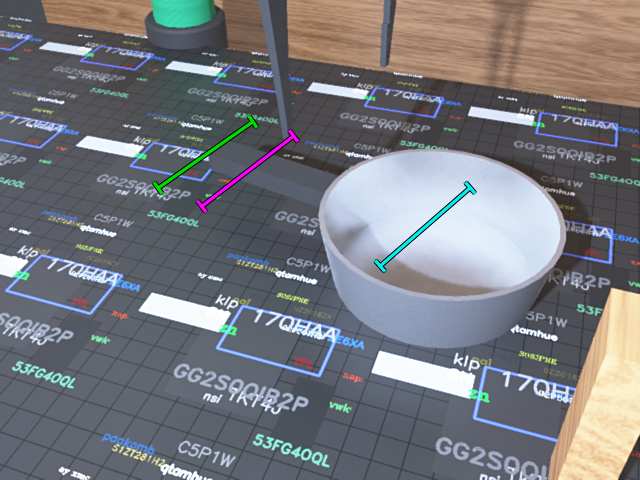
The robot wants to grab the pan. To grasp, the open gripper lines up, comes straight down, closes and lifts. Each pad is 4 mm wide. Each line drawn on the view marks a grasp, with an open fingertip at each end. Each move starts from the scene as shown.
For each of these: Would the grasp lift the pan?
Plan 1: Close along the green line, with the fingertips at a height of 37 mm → No
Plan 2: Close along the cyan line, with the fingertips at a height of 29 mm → No
